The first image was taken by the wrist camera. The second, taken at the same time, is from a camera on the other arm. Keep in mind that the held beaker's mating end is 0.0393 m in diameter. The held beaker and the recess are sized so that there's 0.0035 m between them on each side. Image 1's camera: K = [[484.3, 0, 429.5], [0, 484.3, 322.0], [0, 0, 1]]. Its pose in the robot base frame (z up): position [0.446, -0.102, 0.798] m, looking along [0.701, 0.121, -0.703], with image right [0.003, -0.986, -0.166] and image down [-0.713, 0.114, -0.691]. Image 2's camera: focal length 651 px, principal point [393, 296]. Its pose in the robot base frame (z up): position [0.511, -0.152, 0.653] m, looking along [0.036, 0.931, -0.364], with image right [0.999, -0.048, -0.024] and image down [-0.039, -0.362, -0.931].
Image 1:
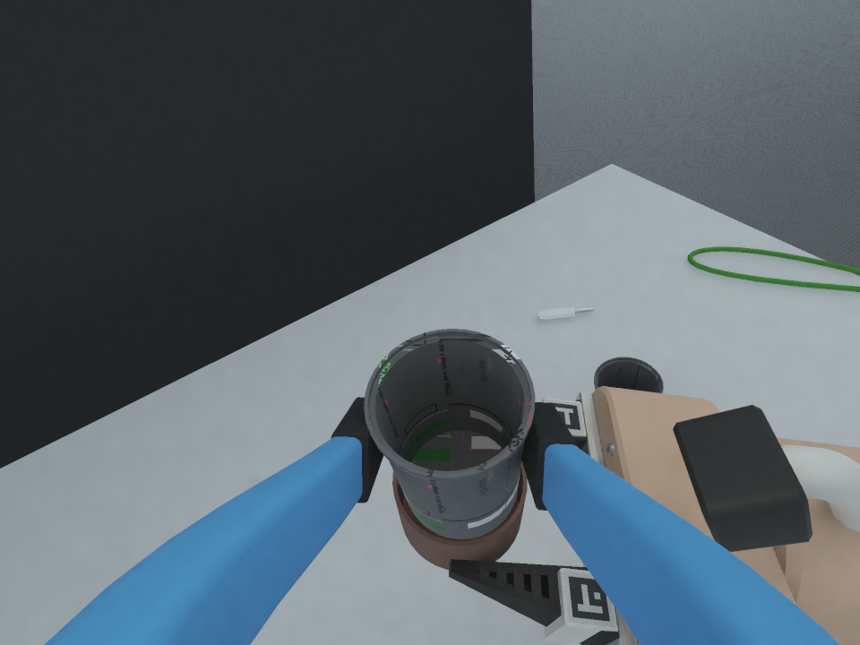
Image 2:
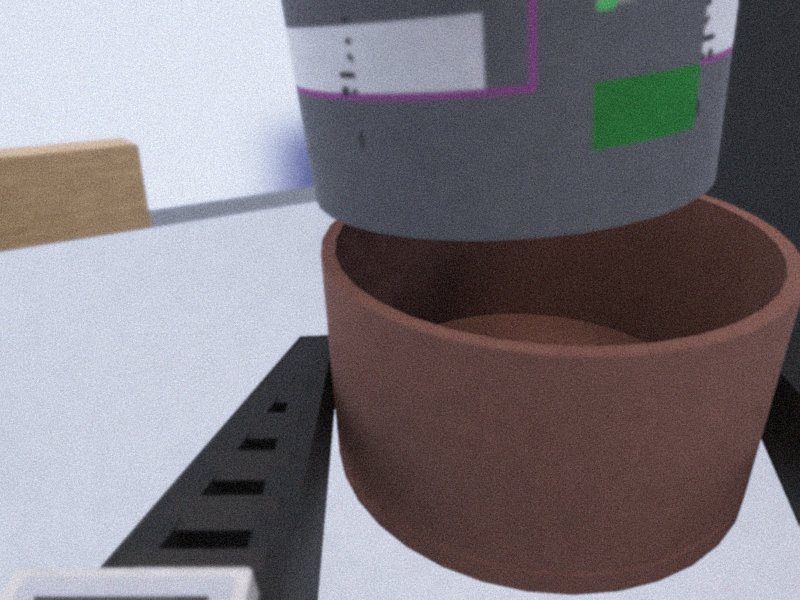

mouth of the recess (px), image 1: [459, 476]
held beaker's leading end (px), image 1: [460, 479]
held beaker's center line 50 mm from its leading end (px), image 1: [450, 407]
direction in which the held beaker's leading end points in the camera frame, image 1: [0.11, 0.64, 0.76]
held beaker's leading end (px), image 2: [505, 173]
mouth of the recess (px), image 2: [546, 234]
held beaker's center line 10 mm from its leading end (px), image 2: [502, 71]
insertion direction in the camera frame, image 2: [0.04, 0.89, 0.46]
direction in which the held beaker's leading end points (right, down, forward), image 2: [0.10, 0.90, 0.42]
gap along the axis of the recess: 7.3 mm
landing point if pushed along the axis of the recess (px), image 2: [502, 238]
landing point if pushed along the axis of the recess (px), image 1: [461, 489]

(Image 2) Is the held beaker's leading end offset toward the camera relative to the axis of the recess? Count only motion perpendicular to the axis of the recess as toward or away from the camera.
yes

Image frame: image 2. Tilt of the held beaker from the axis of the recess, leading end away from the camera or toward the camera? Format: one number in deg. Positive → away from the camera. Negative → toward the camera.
-2

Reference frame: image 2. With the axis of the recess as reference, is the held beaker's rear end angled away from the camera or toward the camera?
away

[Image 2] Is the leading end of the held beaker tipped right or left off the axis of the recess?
right
